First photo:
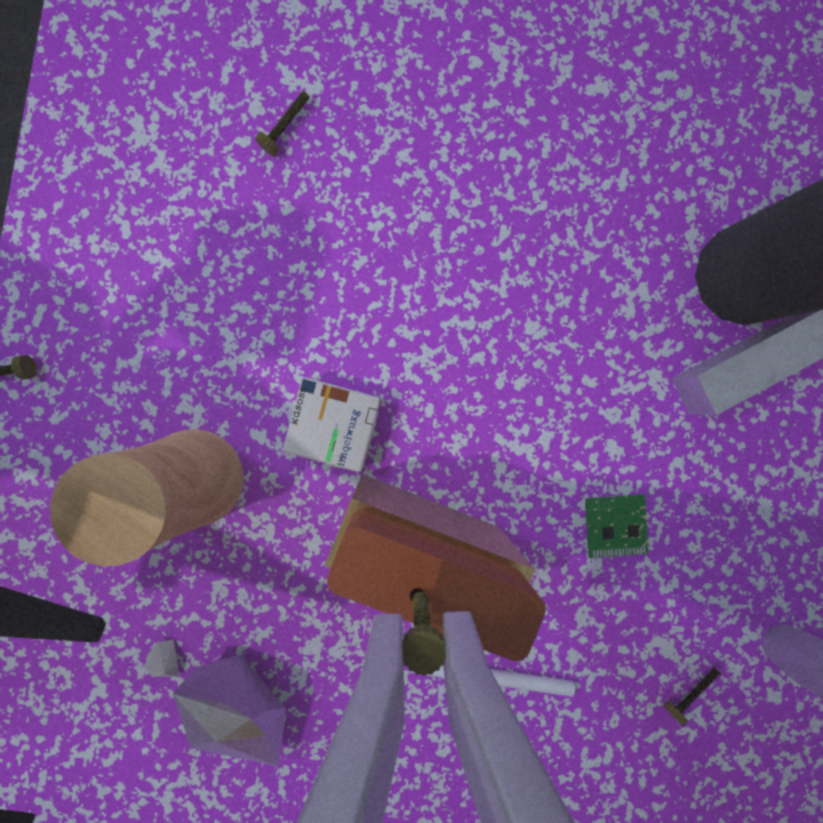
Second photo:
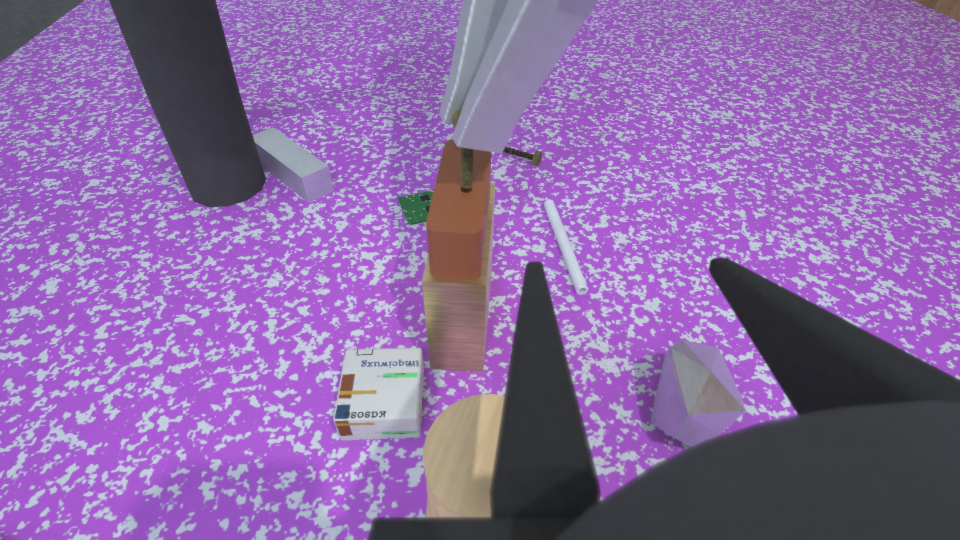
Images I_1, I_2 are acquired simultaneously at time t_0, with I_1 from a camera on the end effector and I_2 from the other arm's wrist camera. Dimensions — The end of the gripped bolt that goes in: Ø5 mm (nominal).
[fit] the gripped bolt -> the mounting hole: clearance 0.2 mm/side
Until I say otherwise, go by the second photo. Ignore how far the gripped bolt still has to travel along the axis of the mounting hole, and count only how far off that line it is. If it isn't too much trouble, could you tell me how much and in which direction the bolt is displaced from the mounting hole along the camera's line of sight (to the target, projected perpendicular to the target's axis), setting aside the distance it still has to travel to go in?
1.1 mm away from the camera
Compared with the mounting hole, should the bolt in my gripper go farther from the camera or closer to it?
It should go closer to the camera.
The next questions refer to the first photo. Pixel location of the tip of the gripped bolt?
(420, 599)
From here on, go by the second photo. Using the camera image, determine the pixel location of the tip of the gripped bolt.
(466, 185)
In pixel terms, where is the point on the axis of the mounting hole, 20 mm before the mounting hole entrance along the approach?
(466, 150)
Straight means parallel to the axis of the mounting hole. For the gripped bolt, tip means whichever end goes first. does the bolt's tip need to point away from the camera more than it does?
no
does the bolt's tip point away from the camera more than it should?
yes
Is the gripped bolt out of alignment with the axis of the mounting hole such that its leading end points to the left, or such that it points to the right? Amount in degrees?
1° left
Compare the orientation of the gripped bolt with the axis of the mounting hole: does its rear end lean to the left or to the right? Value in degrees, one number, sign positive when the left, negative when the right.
-1
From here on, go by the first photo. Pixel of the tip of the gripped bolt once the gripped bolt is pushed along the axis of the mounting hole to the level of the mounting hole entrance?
(420, 597)
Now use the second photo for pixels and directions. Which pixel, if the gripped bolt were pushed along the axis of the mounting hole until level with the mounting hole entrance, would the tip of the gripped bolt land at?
(466, 187)
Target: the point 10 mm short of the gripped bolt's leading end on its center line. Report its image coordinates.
(467, 166)
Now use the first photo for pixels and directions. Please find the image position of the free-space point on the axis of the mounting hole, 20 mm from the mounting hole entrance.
(420, 623)
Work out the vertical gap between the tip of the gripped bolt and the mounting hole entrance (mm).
1.3
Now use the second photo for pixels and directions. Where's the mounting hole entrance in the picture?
(466, 189)
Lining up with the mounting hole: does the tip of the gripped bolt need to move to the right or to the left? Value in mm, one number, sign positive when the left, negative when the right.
0.2
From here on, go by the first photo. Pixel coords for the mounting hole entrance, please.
(417, 595)
